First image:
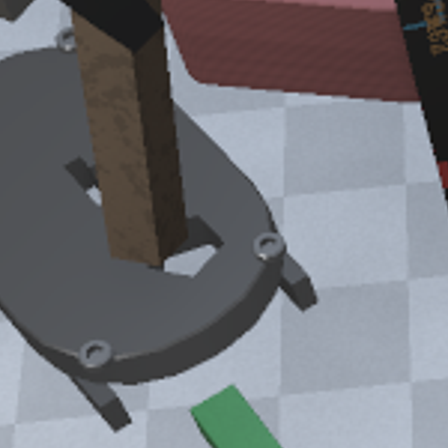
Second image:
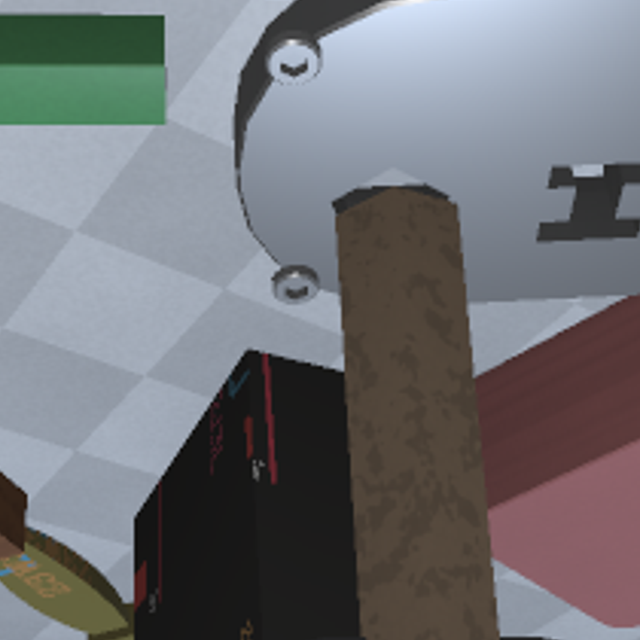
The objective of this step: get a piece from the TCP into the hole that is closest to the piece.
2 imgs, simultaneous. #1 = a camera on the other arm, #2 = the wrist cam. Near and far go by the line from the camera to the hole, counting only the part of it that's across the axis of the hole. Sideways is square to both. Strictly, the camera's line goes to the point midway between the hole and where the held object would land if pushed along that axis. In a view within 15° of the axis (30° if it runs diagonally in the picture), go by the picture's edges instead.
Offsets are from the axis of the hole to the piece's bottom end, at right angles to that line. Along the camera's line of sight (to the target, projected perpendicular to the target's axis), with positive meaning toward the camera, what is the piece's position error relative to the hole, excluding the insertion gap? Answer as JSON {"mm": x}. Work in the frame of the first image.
{"mm": 1}

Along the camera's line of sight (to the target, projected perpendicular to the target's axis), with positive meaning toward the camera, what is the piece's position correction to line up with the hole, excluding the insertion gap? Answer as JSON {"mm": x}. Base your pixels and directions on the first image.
{"mm": -1}

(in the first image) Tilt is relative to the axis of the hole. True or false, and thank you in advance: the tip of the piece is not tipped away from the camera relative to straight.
True

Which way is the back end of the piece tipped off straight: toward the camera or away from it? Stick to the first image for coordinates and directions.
The back end is tipped away from the camera.

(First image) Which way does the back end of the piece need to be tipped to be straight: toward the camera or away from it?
The back end needs to be tipped toward the camera.

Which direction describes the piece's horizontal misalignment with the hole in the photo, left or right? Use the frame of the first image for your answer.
Left

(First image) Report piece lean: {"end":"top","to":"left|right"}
{"end":"top","to":"right"}

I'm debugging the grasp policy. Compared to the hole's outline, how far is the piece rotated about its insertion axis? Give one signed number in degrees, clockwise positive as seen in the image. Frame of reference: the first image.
-7°

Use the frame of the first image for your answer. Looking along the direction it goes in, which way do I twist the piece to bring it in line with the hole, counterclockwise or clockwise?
Twist it 7° clockwise.
